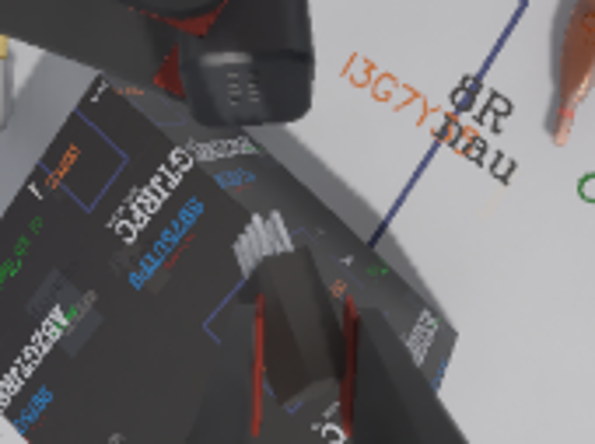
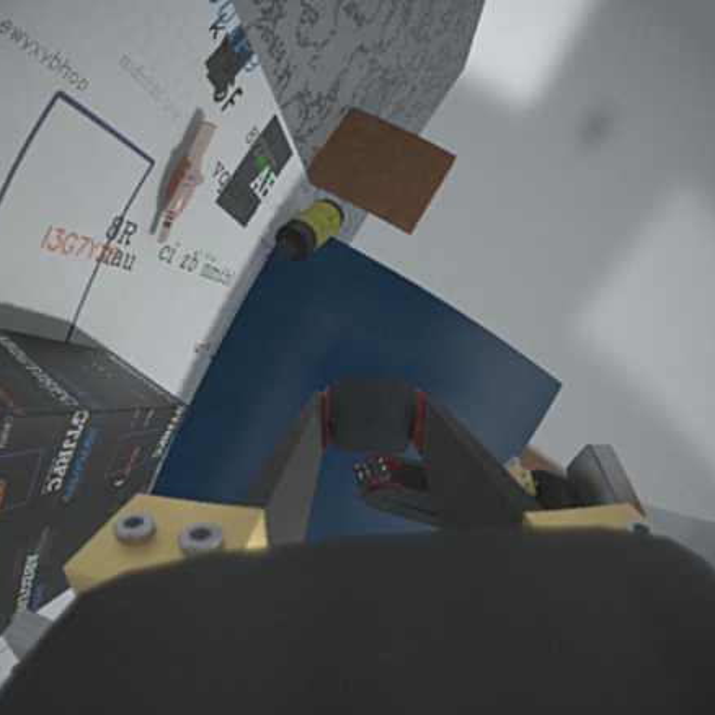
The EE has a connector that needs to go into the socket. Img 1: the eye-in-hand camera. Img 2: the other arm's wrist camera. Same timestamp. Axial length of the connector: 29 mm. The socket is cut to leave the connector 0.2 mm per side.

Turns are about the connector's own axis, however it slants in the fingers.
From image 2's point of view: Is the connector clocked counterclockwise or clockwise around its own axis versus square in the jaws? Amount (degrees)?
20° counterclockwise
